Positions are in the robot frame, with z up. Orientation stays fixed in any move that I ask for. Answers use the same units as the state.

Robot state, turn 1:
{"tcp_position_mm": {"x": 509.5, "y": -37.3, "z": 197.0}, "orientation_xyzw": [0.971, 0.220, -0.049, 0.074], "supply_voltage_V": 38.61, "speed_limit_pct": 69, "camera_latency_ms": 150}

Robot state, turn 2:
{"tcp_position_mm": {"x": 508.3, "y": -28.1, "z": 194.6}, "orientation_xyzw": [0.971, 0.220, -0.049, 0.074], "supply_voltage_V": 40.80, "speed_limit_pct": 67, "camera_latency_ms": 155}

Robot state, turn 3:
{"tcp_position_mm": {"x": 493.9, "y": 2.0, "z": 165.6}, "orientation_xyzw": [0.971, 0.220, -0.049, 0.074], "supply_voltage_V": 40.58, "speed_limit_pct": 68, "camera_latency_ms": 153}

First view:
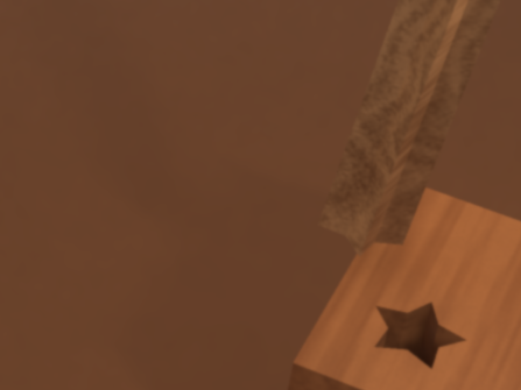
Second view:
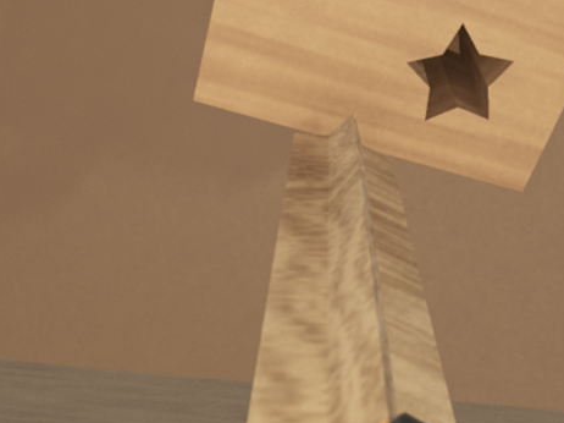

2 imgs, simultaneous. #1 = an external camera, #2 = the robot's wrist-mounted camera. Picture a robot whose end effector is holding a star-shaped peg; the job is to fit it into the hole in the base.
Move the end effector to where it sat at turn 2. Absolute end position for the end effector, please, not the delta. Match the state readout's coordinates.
{"x": 508.3, "y": -28.1, "z": 194.6}
